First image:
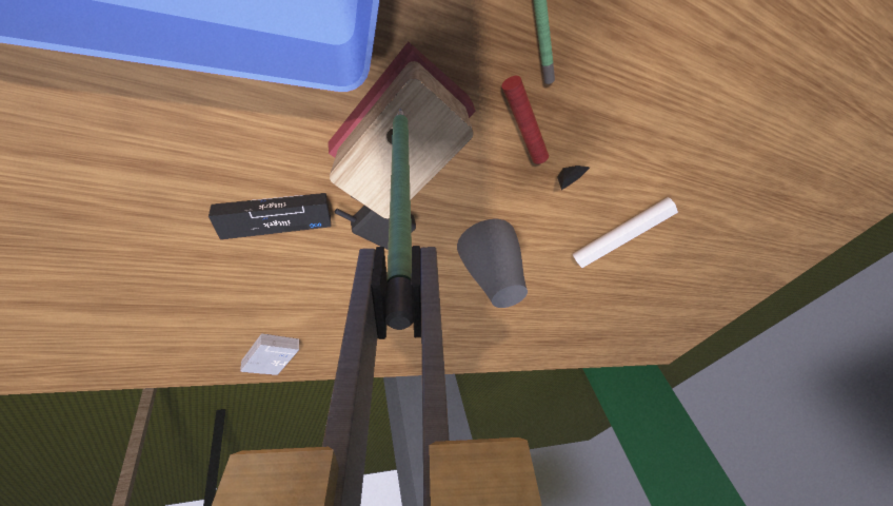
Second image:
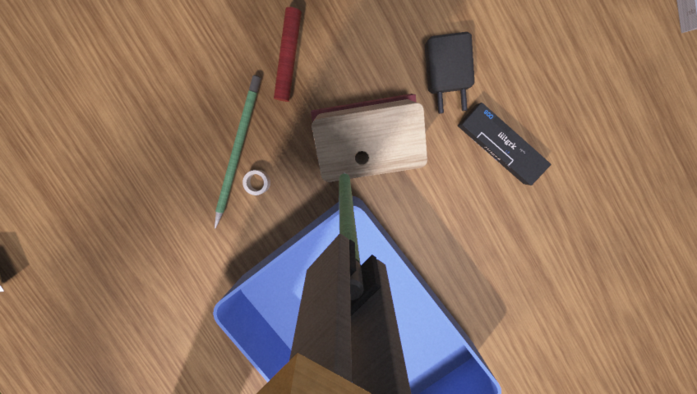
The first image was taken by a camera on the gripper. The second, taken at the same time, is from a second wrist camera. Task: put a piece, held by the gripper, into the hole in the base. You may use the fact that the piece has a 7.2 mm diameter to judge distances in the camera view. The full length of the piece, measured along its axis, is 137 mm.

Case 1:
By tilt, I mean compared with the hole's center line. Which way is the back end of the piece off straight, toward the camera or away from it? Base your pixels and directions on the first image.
Away from the camera, by 2.0°.
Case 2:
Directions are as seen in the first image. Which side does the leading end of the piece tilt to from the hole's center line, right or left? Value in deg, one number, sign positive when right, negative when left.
-1.0
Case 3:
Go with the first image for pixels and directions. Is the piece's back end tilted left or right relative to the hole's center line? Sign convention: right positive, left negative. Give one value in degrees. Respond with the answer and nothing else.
1.0
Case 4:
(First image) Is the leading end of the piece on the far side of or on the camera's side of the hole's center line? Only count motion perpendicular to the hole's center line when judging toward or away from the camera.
Camera's side
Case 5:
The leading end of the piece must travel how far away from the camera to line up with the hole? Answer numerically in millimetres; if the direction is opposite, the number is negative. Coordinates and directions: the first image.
16.2
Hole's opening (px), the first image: (395, 137)
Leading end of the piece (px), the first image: (400, 108)
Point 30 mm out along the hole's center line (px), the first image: (393, 163)
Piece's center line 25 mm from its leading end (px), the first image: (400, 130)
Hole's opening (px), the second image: (361, 158)
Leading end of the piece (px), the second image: (344, 172)
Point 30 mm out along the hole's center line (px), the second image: (364, 170)
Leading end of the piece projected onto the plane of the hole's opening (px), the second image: (344, 172)
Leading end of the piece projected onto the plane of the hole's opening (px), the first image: (400, 107)
